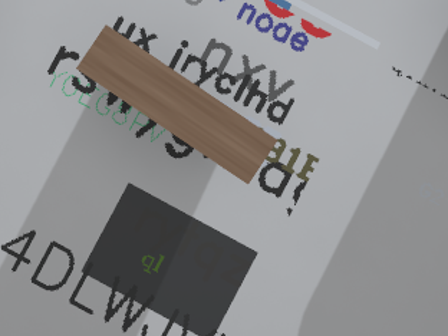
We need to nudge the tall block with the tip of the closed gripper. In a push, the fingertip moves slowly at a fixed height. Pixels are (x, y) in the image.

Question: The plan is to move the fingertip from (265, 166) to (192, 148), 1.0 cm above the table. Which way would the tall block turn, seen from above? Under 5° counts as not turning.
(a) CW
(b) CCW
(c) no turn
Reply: a
